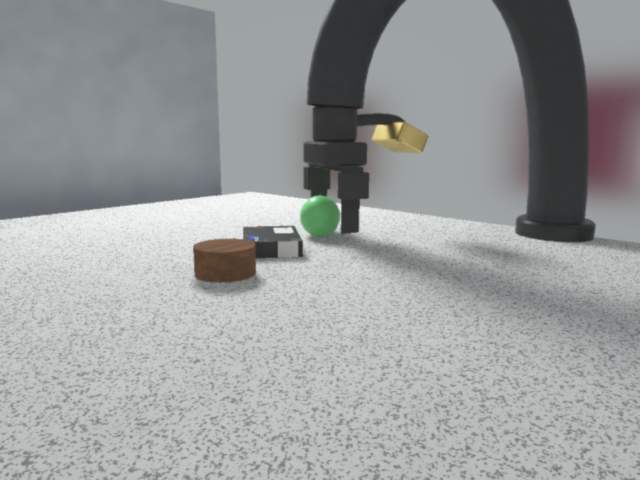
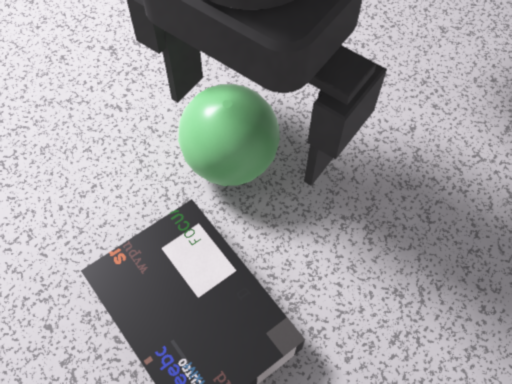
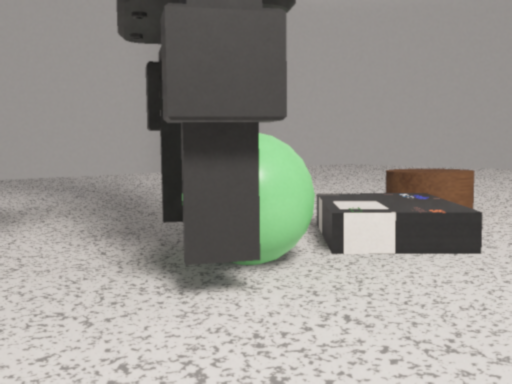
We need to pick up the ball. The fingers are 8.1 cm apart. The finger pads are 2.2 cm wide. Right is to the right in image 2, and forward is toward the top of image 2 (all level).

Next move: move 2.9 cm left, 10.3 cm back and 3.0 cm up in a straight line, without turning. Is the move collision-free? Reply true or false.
true
